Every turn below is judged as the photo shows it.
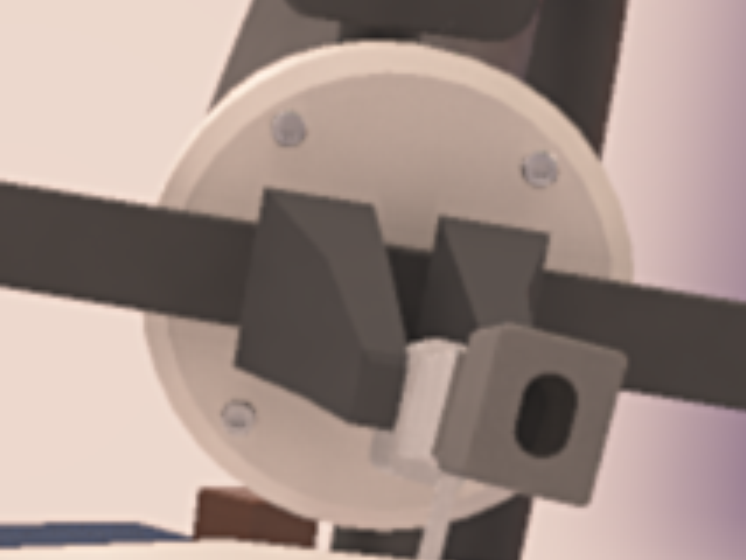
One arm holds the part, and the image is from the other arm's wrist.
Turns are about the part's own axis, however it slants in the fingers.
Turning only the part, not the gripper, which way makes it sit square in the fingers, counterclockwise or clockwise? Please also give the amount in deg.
counterclockwise, 5 deg
